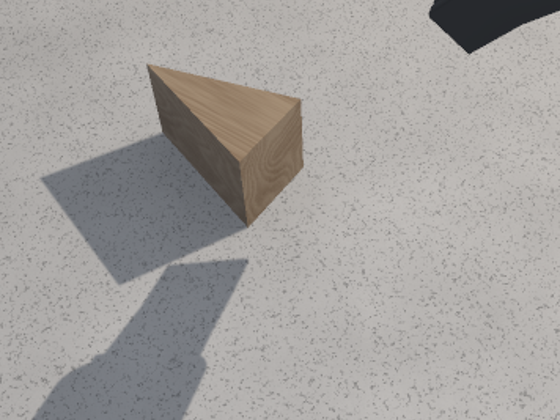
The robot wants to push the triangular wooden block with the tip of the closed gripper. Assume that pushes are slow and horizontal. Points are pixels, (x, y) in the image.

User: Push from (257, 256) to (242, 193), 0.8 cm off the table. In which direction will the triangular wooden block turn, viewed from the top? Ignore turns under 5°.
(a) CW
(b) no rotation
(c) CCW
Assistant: b
